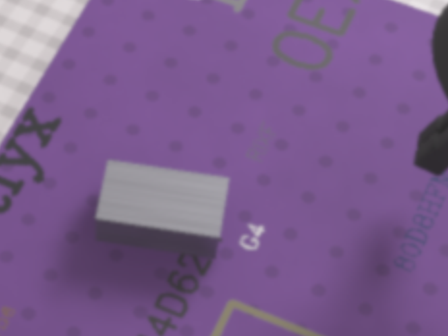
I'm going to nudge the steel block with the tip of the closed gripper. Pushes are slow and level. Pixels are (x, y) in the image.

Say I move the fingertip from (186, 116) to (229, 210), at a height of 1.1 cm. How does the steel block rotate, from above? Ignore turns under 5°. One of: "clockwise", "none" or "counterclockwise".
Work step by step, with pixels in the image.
In the image, it goes mostly down.
The center of mass is at (161, 209).
The push's line passes right of the center of mass.
Pushing down, right of the center of mass, turns it clockwise.
Answer: clockwise
